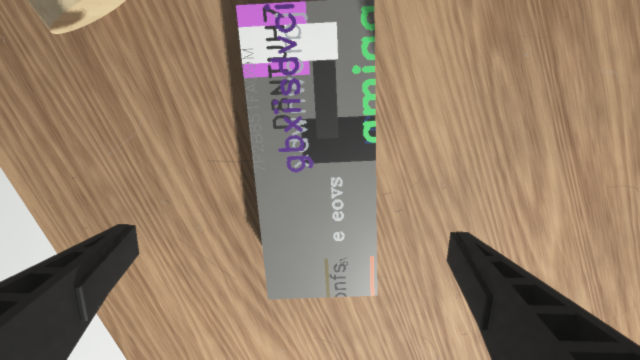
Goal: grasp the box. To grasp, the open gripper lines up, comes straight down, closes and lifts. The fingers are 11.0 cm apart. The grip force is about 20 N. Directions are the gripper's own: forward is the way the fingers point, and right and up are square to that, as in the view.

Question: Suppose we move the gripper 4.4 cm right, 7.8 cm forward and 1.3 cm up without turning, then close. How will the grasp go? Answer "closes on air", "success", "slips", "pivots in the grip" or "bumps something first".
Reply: bumps something first
